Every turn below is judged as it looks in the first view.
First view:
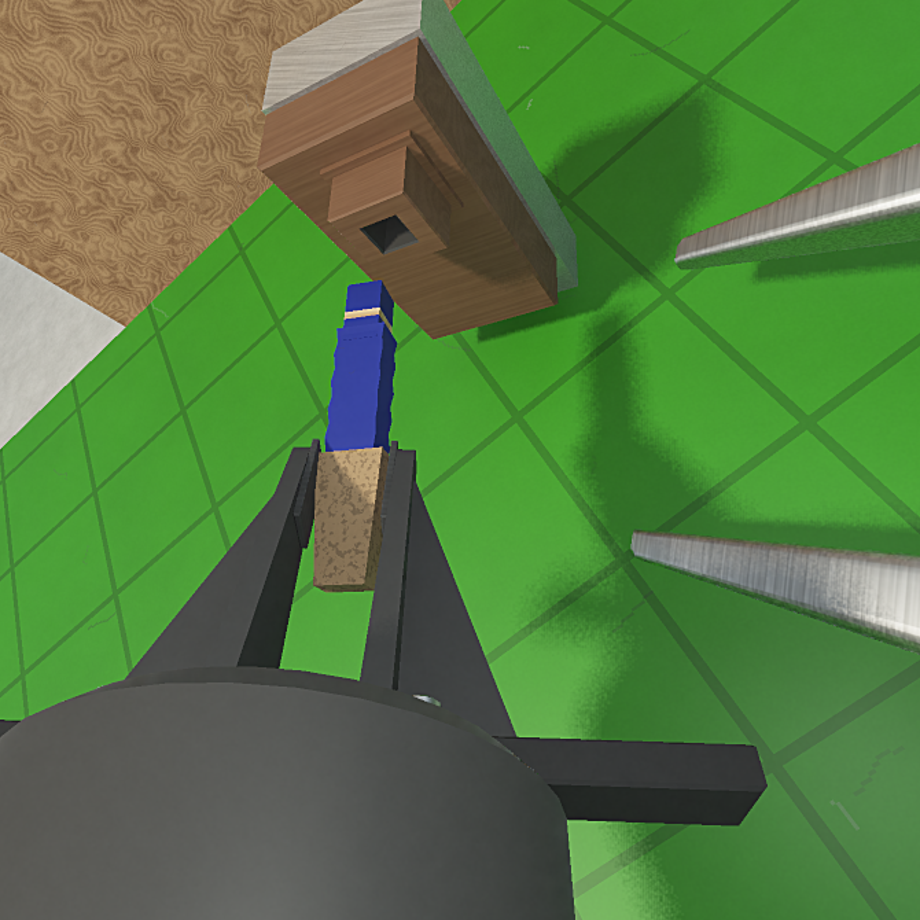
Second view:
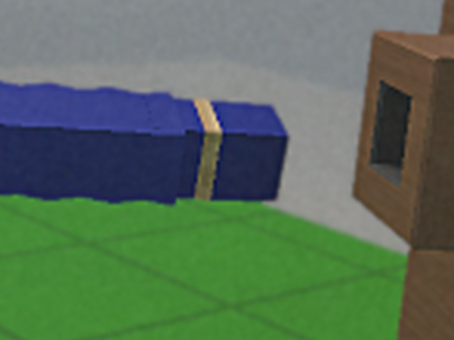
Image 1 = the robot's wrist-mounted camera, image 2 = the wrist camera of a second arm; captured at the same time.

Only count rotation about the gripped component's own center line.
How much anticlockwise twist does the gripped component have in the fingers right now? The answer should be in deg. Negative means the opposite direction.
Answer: 15.0
